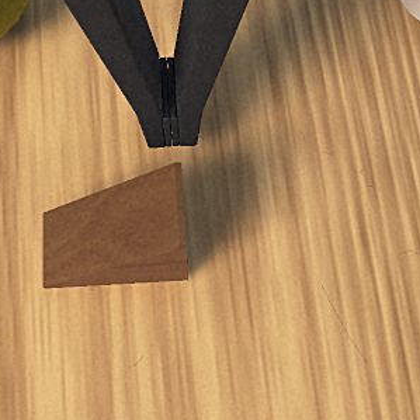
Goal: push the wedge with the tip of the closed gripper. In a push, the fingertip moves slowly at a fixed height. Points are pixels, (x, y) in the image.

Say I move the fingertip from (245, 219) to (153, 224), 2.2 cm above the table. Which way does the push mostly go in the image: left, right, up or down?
left

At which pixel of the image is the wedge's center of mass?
(131, 234)

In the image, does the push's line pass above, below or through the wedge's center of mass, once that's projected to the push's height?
Through it

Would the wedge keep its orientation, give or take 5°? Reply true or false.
true
